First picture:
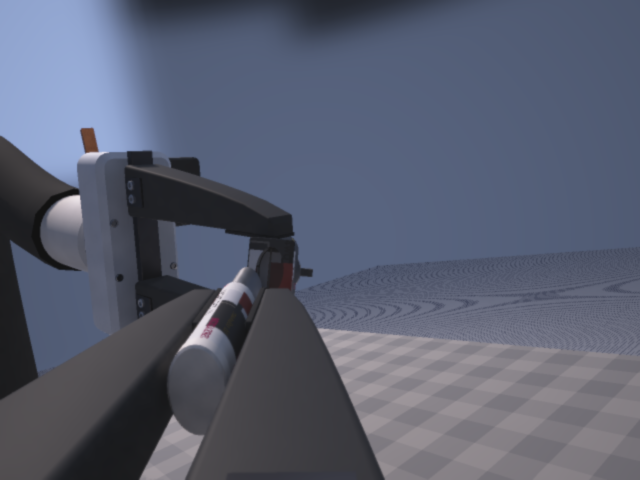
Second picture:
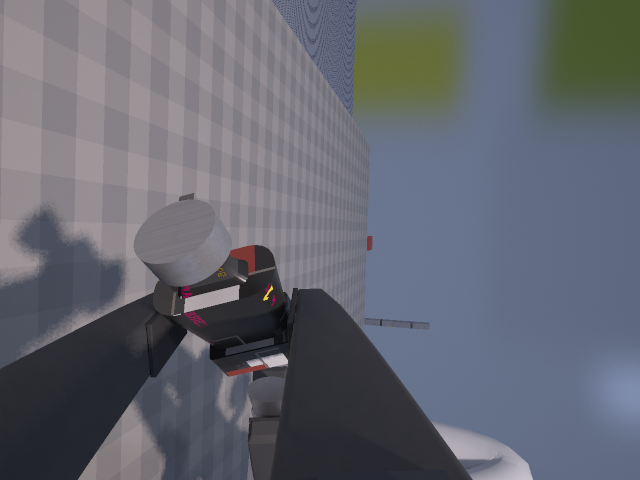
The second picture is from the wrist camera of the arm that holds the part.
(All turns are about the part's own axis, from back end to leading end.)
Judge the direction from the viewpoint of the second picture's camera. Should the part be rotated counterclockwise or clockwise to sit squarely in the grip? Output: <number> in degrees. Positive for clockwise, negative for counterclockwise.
5

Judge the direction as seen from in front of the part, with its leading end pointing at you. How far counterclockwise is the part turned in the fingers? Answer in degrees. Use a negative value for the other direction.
-5

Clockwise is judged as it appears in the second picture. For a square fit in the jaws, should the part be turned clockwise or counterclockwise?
Clockwise
